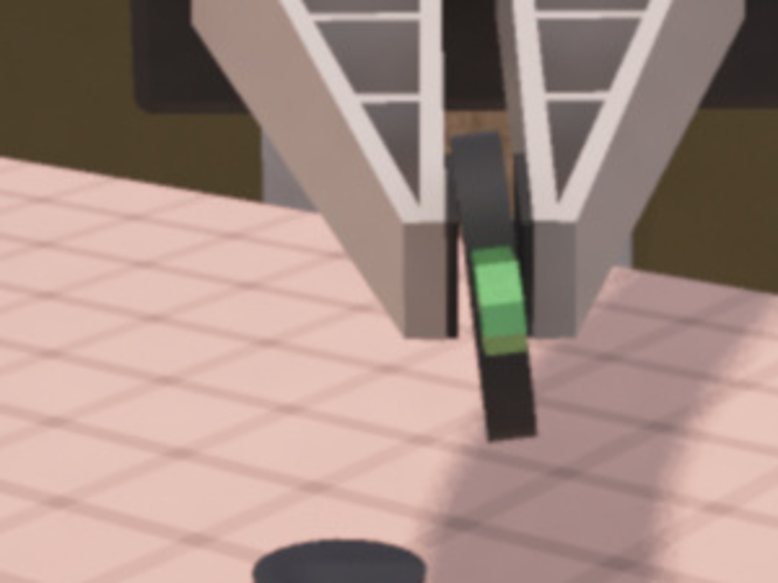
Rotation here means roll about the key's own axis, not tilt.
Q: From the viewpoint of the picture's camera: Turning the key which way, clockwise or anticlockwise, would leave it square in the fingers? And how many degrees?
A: clockwise, 7°
